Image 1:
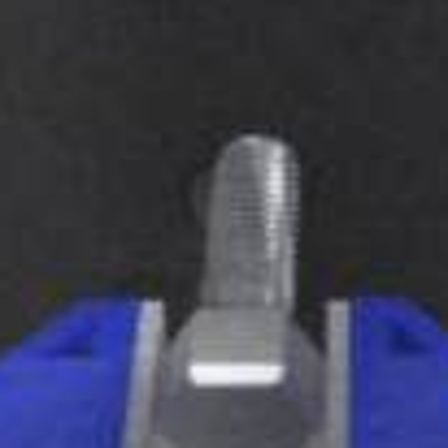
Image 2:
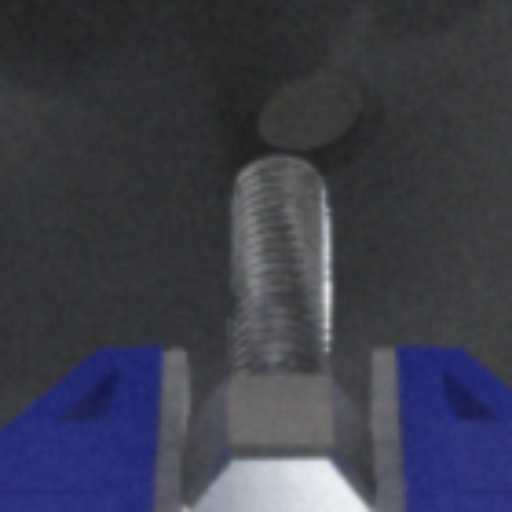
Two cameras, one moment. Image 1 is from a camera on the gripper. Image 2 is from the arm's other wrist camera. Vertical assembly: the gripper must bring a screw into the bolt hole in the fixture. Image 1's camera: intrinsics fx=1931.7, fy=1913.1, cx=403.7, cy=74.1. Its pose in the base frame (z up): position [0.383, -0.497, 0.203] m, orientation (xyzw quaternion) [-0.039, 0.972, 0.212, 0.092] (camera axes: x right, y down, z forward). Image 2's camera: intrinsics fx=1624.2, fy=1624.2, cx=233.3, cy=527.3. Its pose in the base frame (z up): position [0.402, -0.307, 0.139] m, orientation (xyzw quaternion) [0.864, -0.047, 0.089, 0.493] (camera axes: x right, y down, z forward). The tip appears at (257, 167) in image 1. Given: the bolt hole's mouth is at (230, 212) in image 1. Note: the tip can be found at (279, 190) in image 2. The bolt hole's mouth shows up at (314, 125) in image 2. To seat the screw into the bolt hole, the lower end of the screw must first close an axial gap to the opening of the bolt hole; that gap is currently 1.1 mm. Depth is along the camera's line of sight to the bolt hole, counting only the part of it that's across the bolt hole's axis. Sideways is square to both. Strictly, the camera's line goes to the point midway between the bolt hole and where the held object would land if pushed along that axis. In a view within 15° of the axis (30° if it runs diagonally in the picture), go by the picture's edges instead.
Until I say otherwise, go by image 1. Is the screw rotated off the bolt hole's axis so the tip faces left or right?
Left

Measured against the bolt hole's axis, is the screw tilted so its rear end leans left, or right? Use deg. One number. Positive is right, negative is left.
15.2

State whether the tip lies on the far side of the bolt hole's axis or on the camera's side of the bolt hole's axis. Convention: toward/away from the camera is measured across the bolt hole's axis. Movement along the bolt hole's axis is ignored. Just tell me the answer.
Camera's side

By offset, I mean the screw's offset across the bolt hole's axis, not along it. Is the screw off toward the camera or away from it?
toward

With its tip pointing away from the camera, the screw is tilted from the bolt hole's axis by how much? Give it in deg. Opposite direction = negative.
-2.3
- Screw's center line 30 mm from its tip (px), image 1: (241, 383)
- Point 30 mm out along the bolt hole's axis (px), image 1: (130, 381)
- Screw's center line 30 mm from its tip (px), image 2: (279, 453)
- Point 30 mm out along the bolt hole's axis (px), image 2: (406, 421)
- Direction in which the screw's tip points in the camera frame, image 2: [0.02, -0.77, 0.63]
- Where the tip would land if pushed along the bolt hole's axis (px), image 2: (276, 180)
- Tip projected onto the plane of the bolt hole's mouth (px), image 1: (260, 162)

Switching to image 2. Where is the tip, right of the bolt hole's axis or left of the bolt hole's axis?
Left

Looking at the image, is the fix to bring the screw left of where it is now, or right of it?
The fix is to bring it right.
